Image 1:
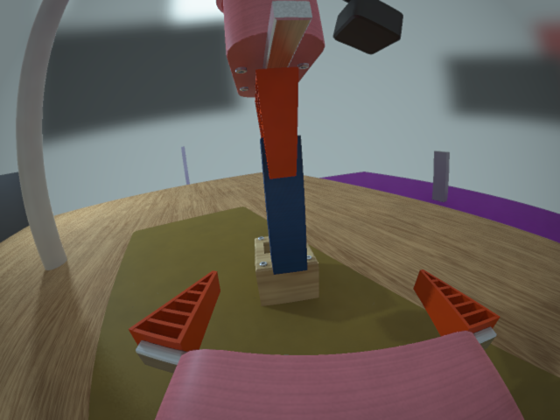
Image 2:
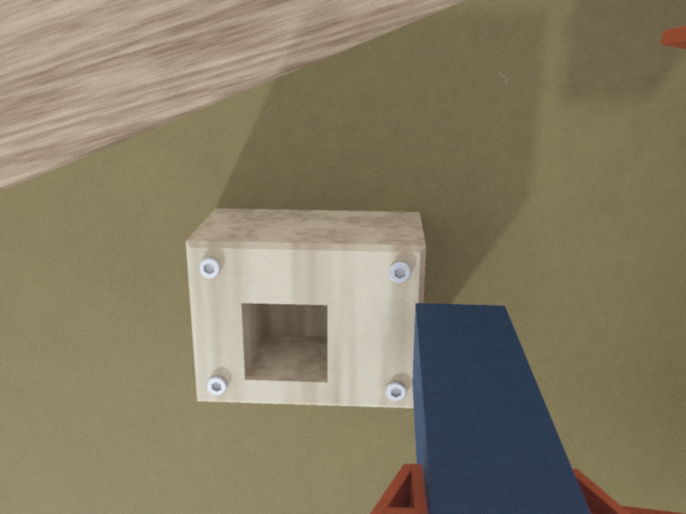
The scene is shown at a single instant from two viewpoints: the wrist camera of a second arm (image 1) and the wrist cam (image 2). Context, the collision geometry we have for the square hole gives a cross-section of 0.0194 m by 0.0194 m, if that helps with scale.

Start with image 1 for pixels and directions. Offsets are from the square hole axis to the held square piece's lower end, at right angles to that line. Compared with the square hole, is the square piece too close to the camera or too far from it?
Too close
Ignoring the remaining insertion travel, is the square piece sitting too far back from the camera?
No.
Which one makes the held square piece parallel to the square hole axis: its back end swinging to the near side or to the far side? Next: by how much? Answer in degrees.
near side, 1°
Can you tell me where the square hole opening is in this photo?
(276, 246)
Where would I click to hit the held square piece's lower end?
(288, 264)
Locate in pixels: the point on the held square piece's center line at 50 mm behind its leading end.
(281, 177)
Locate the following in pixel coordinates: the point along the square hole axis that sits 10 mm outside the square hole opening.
(275, 233)
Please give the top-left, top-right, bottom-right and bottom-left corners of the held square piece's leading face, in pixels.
(270, 258), (300, 255), (307, 270), (273, 274)
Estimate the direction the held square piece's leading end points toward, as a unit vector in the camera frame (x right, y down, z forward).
[0.08, 0.96, 0.27]
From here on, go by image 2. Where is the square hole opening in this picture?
(285, 343)
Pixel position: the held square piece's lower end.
(457, 344)
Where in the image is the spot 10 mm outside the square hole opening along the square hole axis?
(278, 363)
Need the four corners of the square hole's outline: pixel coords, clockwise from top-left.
(241, 302), (327, 305), (327, 382), (244, 380)
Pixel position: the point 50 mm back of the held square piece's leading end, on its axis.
(487, 489)
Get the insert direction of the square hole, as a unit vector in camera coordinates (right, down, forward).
[0.06, -0.32, 0.95]
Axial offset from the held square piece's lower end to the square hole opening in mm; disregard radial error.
6 mm
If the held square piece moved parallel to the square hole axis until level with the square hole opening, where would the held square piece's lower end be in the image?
(454, 333)
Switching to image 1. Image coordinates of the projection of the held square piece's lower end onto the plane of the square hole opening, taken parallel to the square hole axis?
(288, 272)
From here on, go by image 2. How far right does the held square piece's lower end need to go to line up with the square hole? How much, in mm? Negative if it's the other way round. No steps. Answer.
-38
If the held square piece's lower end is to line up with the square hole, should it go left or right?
left
